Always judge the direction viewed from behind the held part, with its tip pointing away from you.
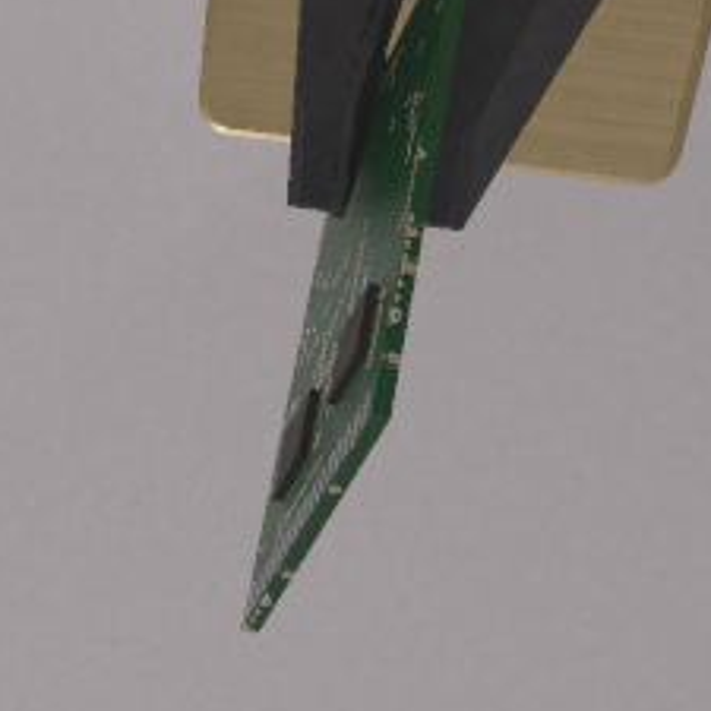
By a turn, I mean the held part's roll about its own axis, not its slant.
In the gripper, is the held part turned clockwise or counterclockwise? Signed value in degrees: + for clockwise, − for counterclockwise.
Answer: -16
